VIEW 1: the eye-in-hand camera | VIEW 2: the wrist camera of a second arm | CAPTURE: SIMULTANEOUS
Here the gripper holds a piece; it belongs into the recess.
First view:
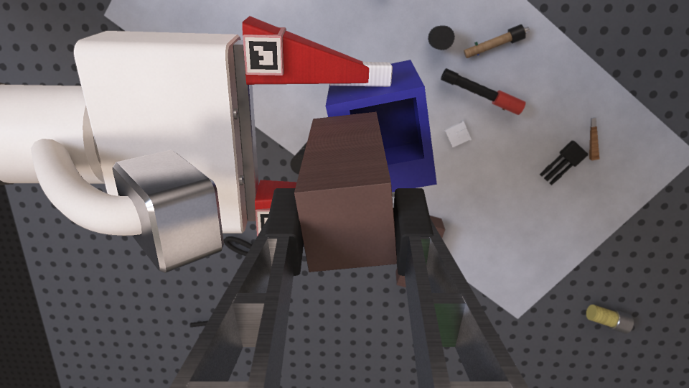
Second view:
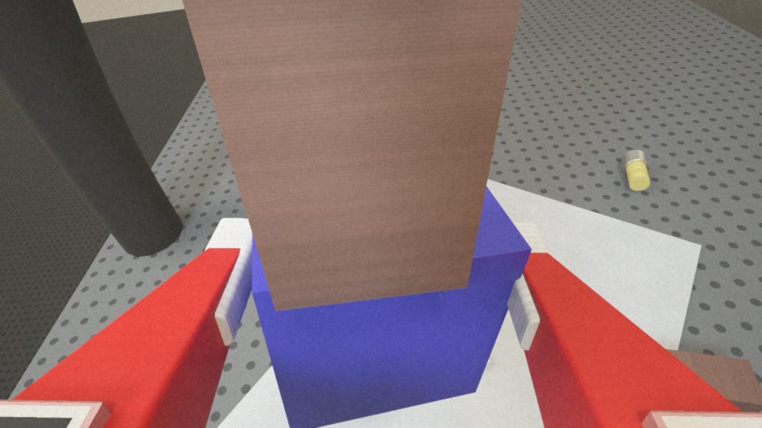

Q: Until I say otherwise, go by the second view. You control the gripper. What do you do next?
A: Tilt the piece's tail end 3° right, pivoting on its leading end. Turn it 5° counterclockwise, as seen from its tail end. Shift the piece 3.5 mm left and 19.4 mm to the far side. Then slide it straight in.

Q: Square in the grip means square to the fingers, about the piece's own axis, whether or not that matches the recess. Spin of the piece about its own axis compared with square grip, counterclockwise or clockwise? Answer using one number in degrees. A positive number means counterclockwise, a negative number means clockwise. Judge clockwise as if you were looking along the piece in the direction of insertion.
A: 6

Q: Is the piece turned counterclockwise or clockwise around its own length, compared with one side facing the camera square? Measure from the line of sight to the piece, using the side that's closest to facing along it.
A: Counterclockwise

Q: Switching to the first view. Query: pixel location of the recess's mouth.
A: (387, 134)

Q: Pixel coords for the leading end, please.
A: (348, 145)

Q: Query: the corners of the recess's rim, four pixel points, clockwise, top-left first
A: (349, 110), (416, 97), (424, 158), (362, 169)

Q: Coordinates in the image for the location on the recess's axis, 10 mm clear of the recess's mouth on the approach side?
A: (389, 142)

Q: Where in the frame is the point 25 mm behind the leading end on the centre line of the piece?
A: (348, 164)

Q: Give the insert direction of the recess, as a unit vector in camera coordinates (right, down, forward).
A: [0.01, -0.48, 0.88]

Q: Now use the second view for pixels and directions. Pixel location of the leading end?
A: (362, 235)

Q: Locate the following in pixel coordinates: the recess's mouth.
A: (344, 186)

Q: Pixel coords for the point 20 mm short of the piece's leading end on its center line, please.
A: (357, 138)

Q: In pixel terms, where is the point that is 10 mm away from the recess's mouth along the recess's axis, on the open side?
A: (343, 147)

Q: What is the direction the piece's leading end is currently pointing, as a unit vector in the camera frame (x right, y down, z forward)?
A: [0.02, 0.76, 0.65]

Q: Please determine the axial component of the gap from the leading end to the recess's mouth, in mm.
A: 3.3

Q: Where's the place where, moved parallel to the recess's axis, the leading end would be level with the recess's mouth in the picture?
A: (362, 247)

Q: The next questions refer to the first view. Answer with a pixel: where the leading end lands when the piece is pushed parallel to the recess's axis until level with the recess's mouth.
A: (348, 142)

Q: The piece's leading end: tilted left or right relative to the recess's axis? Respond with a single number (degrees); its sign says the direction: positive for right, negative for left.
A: -1
